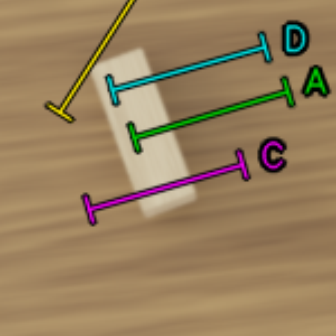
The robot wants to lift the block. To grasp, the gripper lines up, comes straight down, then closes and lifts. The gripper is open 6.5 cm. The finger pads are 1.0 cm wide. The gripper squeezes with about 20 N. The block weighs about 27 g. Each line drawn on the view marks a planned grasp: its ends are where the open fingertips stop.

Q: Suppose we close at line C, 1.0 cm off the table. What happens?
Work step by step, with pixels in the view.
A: Open fingertips: [89, 209] and [242, 164]
Way in: clear.
The fingers overlap it by 2.3 cm from their tips.
Width at the pads: 2.2 cm
Once gripped, the pads press on it about 5° from head-on.
Weight: about 27 g
Center of mass: [143, 134], 2.3 cm horizontally from the middle of where it's gripped
The pads can hold that.
Answer: It's held firmly, and lifts cleanly.
